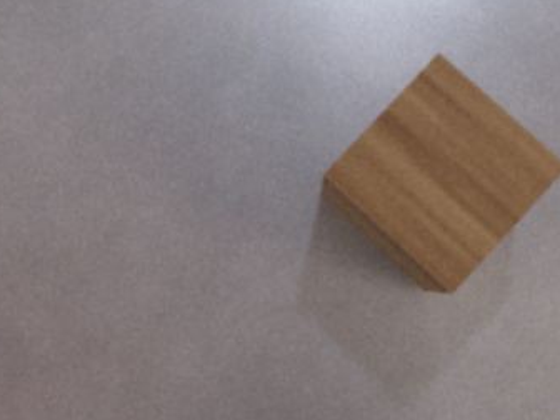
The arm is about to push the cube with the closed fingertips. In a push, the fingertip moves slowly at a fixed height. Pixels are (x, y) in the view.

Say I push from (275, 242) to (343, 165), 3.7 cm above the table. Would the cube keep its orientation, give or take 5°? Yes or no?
No
